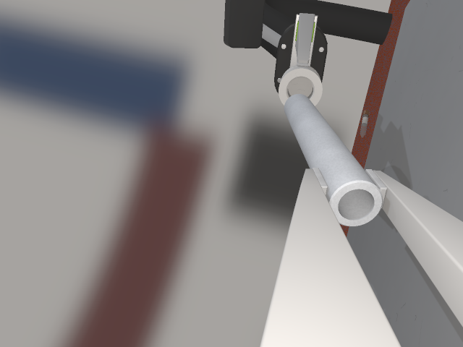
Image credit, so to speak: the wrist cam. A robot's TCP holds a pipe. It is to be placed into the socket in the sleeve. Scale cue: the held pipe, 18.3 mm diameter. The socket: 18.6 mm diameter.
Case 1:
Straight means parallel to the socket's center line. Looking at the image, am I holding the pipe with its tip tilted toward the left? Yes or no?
Yes
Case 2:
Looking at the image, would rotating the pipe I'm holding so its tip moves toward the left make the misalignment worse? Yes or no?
Yes
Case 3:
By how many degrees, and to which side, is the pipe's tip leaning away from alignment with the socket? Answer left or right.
9.2 degrees, left
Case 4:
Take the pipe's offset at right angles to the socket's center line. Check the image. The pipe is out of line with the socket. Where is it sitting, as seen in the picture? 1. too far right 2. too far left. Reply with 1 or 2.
2
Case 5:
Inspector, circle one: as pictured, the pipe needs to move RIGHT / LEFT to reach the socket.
Right
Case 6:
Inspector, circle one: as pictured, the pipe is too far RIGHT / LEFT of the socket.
Left
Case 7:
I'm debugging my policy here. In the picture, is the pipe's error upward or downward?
Downward
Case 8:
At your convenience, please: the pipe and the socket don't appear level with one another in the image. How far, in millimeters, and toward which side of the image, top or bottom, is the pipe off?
Toward the bottom, 5.8 mm
